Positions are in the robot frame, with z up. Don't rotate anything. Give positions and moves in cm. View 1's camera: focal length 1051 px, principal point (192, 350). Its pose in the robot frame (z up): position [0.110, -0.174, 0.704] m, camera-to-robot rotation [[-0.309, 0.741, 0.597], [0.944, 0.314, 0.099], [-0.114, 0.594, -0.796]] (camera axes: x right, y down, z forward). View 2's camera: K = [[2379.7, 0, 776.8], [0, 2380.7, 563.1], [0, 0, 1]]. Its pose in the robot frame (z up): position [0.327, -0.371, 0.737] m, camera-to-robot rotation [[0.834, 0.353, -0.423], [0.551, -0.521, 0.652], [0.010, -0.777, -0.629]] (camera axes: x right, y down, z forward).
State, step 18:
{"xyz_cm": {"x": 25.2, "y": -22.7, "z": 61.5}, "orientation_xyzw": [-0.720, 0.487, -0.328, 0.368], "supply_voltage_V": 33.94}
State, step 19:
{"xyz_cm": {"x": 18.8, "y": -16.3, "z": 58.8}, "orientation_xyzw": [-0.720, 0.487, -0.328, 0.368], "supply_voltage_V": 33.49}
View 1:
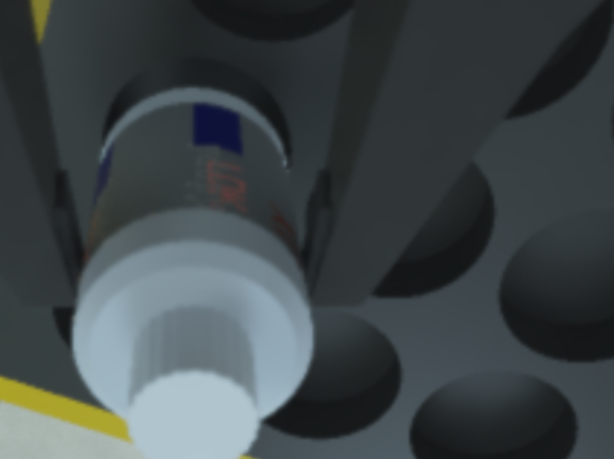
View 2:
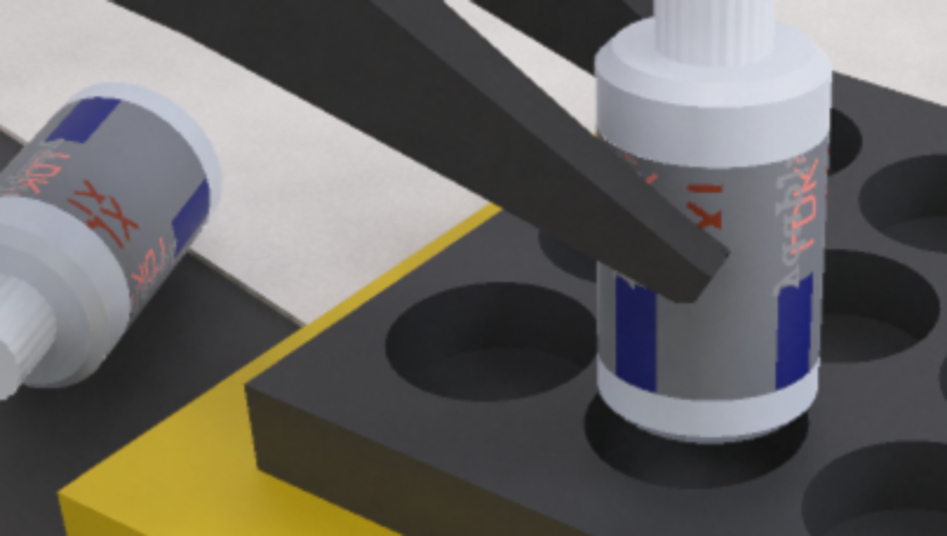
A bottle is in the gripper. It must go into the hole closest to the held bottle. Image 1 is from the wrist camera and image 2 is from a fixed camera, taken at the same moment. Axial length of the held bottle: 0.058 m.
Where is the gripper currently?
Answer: {"x": 18.8, "y": -16.3, "z": 58.8}
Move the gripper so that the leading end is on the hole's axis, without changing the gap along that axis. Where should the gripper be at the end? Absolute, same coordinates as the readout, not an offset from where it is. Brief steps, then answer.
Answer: Now at {"x": 18.8, "y": -16.3, "z": 58.8}
Move by {"x": -0.1, "y": 0.0, "z": 0.0}
x: 18.8 - 0.1 = 18.7
y: -16.3 + 0.0 = -16.3
z: 58.8 + 0.0 = 58.8
=> {"x": 18.7, "y": -16.3, "z": 58.8}
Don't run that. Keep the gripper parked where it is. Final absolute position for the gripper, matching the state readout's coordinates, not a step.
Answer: {"x": 18.8, "y": -16.3, "z": 58.8}
